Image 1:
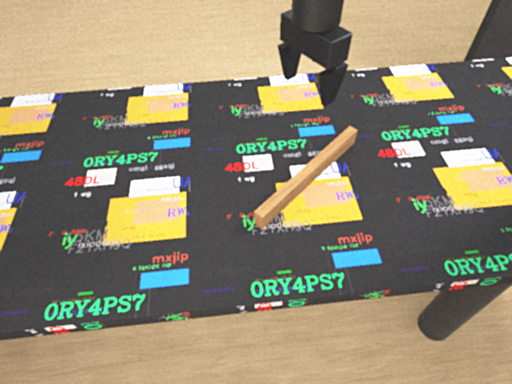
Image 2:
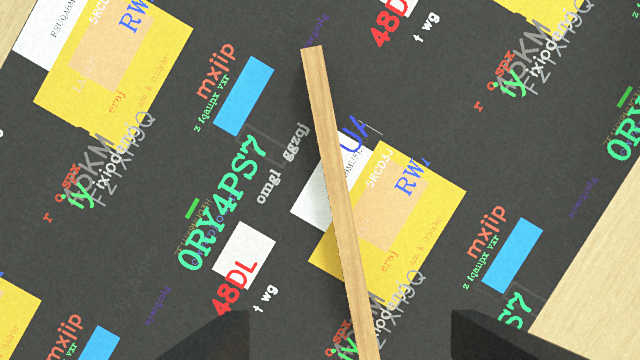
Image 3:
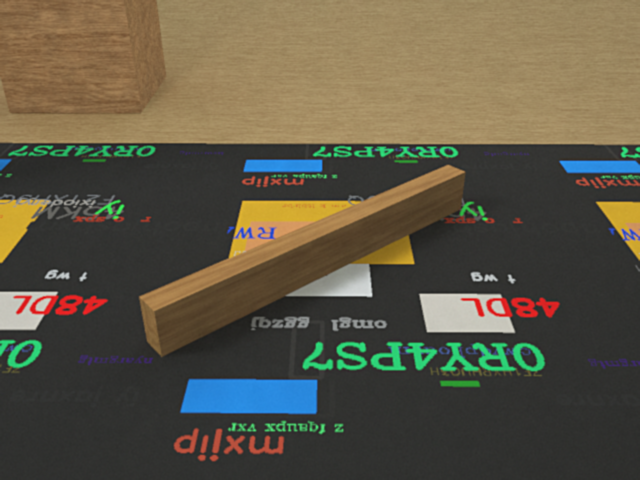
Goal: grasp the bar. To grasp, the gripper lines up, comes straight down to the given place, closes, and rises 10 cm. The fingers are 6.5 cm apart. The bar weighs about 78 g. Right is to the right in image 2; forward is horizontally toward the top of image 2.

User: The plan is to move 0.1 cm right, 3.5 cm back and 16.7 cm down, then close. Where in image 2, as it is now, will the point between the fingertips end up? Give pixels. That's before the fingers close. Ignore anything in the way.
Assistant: [332, 269]

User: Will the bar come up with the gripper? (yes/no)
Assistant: yes

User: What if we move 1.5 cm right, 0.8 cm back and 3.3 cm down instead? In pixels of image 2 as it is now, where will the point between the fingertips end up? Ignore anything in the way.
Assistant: [377, 311]

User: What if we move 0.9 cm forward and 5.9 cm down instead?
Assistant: [339, 254]
